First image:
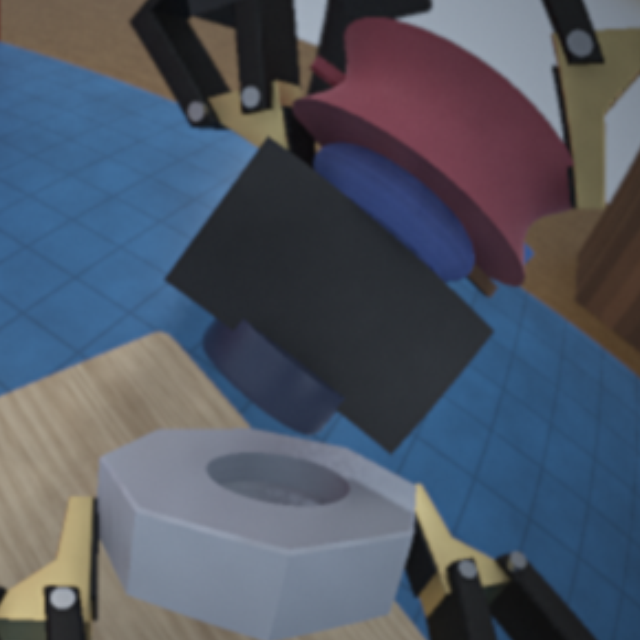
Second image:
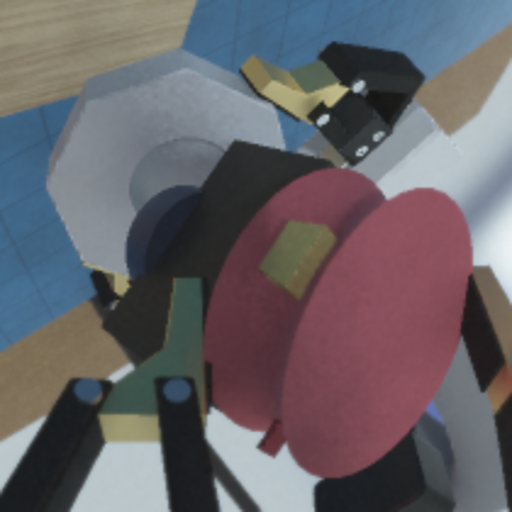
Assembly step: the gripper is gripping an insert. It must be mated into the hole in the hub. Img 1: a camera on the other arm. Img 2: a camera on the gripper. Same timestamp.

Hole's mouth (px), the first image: [278, 476]
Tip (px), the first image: [259, 385]
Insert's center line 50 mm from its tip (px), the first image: [406, 194]
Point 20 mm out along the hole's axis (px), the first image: [292, 387]
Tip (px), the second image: [174, 242]
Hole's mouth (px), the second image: [185, 188]
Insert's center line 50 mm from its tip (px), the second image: [313, 306]
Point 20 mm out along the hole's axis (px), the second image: [195, 226]
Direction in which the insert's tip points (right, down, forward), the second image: [-0.59, -0.15, 0.79]
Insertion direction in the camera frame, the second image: [-0.14, -0.44, 0.88]
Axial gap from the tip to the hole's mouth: 19.7 mm
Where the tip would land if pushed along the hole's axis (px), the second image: [167, 203]
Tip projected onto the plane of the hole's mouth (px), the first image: [246, 473]
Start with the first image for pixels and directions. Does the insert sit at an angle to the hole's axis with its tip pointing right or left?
Left
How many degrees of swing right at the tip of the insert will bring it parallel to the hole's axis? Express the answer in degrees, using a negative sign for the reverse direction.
32
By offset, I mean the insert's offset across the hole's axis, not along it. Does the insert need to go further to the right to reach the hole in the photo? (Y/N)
Y
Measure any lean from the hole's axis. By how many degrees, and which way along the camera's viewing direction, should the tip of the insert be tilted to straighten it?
3° toward the camera
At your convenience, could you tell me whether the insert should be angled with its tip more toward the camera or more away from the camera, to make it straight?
Toward
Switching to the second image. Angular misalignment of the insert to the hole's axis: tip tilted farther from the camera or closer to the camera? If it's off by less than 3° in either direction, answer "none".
Farther
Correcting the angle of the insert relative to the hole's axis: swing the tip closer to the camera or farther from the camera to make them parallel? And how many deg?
Closer, 9°
